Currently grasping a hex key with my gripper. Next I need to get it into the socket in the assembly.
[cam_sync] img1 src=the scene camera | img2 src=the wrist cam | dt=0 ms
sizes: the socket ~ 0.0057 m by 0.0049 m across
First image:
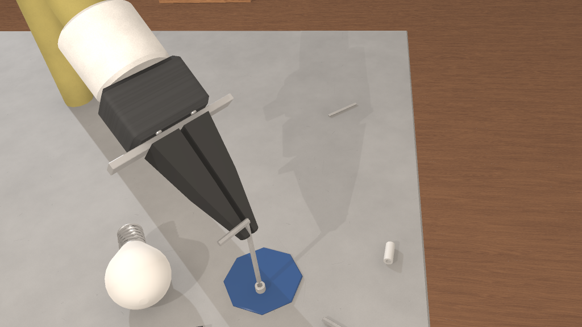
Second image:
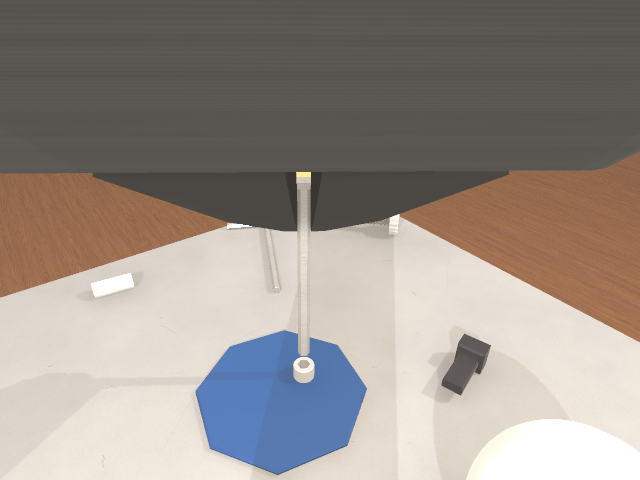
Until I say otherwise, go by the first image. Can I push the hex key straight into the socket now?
Yes. It's lined up and straight, so slide it straight in.
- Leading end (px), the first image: (258, 280)
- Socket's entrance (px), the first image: (259, 285)
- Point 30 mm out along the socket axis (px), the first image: (255, 265)
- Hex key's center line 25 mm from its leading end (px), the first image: (255, 264)
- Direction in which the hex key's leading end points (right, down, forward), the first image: [0.07, 0.74, 0.66]
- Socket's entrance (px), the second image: (303, 364)
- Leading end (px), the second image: (303, 353)
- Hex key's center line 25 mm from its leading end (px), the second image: (303, 310)
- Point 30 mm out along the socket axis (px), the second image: (303, 313)
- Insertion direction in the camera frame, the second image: [-0.01, 0.86, 0.51]
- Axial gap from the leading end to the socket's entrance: 7 mm
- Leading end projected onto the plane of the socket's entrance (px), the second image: (303, 363)
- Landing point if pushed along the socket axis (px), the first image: (259, 285)
